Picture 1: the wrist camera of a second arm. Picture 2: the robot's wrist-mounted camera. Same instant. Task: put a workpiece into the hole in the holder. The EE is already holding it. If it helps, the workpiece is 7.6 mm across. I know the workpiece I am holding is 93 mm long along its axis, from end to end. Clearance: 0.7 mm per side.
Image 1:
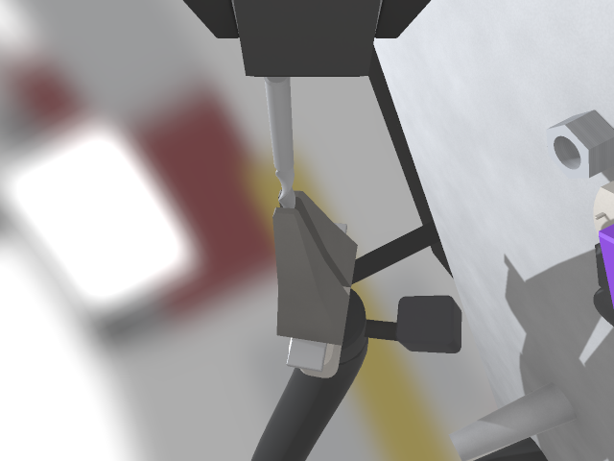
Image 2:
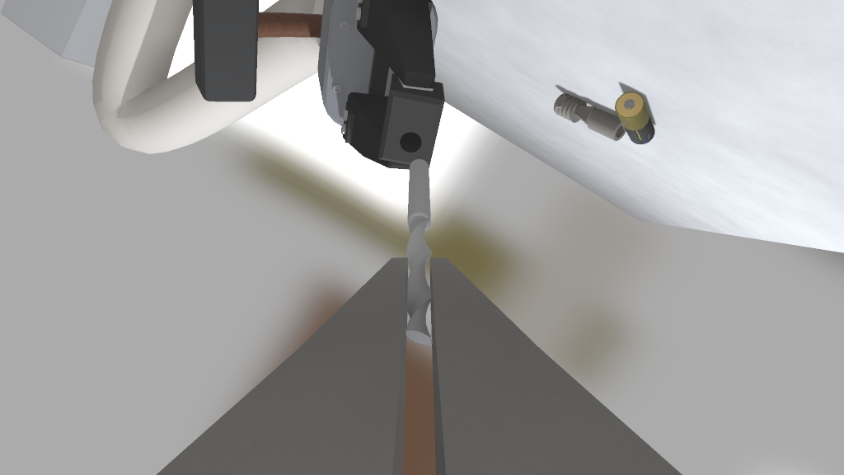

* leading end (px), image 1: (277, 75)
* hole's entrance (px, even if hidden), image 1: (290, 50)
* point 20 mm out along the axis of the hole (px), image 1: (293, 107)
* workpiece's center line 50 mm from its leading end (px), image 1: (285, 177)
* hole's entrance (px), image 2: (410, 142)
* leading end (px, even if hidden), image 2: (419, 167)
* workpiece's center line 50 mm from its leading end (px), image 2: (419, 237)
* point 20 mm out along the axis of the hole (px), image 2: (410, 163)
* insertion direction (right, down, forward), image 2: [0.00, -0.53, 0.85]
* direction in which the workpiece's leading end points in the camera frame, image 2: [0.00, -0.53, 0.85]
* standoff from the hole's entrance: 11.9 mm
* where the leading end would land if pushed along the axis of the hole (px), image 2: (419, 154)
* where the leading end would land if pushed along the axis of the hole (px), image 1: (274, 39)

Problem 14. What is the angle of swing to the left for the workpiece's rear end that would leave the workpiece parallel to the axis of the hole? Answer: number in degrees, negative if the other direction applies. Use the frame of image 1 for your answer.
0

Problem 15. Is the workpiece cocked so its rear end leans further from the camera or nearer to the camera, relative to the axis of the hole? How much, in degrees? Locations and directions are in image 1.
0°

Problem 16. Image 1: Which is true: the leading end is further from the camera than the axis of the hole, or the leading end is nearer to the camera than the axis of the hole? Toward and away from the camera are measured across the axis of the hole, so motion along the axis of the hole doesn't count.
further

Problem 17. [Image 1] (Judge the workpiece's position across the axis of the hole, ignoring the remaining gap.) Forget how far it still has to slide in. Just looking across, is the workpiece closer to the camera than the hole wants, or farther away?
farther away

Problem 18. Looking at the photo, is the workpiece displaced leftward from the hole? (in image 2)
No

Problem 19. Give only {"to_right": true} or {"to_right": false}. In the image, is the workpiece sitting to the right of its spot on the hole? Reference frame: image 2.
{"to_right": true}
